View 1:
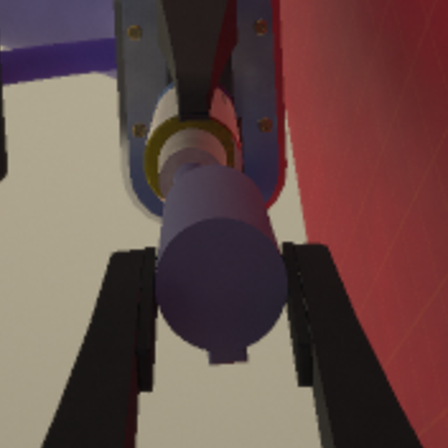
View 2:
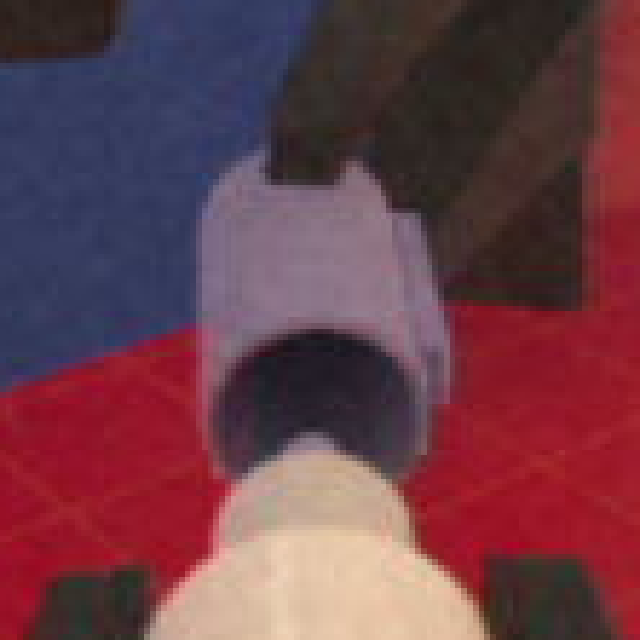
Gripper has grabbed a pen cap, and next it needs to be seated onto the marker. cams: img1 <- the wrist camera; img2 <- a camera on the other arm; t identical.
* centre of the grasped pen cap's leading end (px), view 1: (214, 216)
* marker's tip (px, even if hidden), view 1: (191, 194)
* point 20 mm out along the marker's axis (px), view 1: (189, 229)
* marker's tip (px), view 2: (311, 461)
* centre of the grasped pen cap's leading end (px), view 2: (316, 422)
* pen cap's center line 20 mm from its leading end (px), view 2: (303, 304)
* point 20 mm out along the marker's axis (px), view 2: (307, 325)
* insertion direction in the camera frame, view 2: [0.03, 0.27, -0.96]
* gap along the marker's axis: 0.0123 m
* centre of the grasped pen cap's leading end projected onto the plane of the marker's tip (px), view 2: (319, 513)
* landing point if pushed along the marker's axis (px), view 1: (213, 196)
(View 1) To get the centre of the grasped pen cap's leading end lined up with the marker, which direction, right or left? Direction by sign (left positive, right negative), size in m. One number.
+0.0044
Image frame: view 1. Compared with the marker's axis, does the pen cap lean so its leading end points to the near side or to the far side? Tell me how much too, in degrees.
3° to the far side
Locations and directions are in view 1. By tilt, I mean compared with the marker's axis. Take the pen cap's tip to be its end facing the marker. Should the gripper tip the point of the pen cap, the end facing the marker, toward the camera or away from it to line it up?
Toward the camera
